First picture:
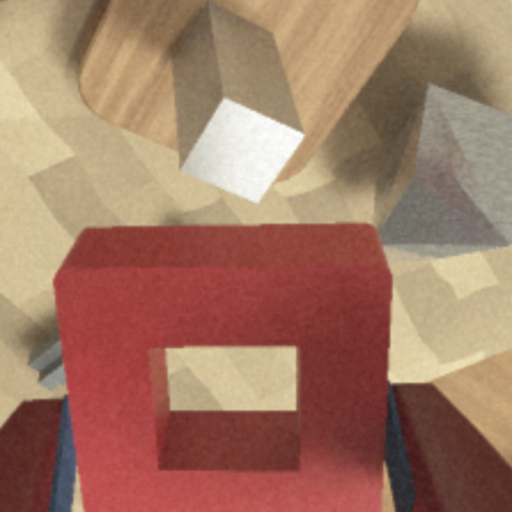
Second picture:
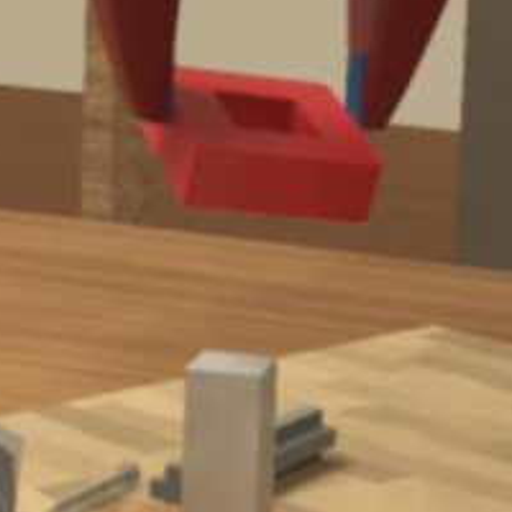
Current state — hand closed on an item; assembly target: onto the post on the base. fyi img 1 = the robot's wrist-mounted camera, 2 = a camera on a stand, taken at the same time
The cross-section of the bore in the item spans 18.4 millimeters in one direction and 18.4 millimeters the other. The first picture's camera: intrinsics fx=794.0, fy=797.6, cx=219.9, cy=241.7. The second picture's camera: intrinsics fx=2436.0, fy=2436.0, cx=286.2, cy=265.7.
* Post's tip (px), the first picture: (241, 153)
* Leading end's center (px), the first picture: (231, 355)
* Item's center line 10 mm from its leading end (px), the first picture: (227, 396)
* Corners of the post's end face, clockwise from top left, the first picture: (224, 97), (304, 135), (257, 202), (179, 170)
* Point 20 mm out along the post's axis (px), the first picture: (255, 224)
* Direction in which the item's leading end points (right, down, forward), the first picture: [0.06, -0.39, 0.92]
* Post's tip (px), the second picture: (232, 362)
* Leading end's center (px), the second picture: (250, 171)
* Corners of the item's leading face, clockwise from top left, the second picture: (137, 120), (312, 139), (369, 225), (183, 207)
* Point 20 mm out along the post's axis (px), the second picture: (235, 267)
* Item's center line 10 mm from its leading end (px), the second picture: (262, 128)
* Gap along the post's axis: 38 mm
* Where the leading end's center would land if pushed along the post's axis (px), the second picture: (244, 351)
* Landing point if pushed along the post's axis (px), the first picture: (211, 197)
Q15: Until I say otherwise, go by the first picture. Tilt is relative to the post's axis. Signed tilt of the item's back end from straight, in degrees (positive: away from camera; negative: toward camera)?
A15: -17°
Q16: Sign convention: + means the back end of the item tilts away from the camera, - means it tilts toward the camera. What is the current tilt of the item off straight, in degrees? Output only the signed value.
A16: -17
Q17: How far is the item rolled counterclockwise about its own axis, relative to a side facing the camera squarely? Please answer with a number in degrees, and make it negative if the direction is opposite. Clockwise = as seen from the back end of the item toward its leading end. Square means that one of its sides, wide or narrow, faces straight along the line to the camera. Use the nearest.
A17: 6
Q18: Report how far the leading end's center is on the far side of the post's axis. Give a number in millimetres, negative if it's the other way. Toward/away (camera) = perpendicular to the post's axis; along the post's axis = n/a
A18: 8
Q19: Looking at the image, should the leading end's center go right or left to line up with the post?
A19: Right
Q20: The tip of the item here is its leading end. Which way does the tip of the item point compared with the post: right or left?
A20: Right
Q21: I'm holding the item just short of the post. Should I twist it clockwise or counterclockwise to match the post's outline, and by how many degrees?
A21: Clockwise, 31 degrees.
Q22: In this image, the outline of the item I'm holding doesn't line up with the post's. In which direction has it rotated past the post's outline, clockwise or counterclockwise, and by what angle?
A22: Counterclockwise, 31°.
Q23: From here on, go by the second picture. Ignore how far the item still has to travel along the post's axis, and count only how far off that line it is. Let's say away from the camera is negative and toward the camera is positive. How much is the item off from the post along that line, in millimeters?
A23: -10 mm
